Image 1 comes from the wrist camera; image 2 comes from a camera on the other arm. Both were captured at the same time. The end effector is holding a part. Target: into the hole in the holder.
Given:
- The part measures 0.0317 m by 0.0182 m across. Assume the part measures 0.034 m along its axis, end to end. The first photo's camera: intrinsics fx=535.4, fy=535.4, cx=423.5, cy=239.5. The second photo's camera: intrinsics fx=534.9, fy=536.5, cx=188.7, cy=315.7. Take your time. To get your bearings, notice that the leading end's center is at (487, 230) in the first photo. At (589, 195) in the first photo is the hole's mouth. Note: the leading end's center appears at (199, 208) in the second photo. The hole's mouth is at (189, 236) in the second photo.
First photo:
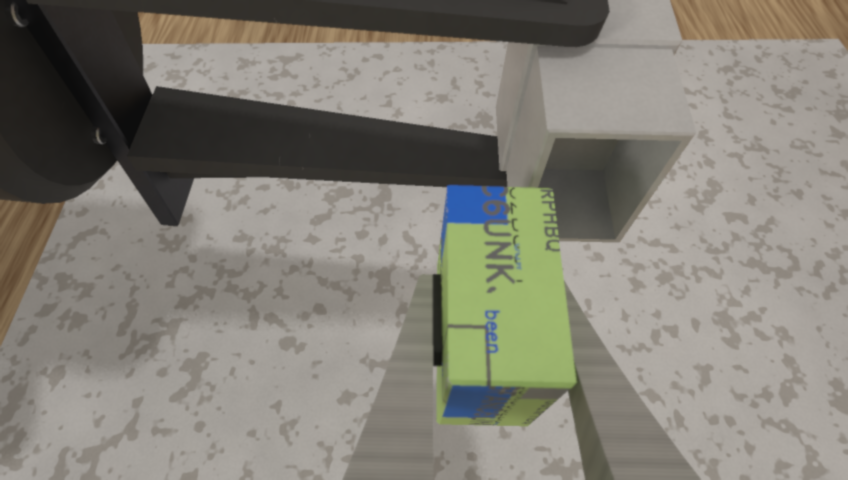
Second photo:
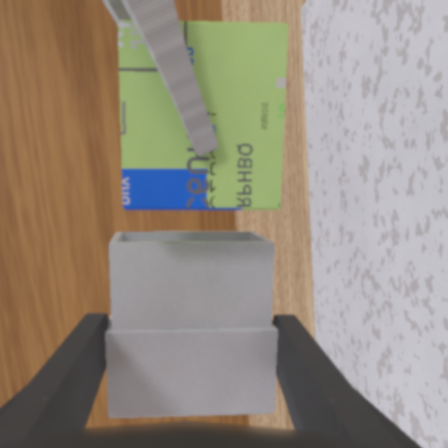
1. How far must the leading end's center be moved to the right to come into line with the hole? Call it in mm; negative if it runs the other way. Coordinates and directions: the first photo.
21

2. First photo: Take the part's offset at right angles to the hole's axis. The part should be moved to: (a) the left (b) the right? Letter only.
b

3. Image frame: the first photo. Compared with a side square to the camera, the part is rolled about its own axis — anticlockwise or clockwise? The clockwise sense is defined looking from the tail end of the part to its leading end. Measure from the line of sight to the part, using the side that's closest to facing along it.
clockwise

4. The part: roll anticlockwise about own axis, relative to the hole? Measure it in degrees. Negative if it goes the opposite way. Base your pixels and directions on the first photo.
-1

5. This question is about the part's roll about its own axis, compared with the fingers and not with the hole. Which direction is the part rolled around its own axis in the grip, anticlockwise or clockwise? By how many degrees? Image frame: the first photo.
1° clockwise
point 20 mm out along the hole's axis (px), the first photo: (603, 285)
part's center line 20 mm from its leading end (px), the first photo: (491, 326)
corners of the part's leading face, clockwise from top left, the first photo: (450, 185), (547, 188), (515, 265), (439, 263)
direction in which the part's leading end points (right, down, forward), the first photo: [0.02, -0.87, 0.49]
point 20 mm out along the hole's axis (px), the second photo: (189, 155)
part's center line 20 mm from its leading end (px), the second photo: (199, 109)
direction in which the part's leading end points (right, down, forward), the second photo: [0.00, 0.97, 0.25]
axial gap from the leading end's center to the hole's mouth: 8 mm
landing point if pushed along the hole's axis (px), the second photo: (198, 246)
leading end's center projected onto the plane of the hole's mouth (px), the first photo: (485, 195)
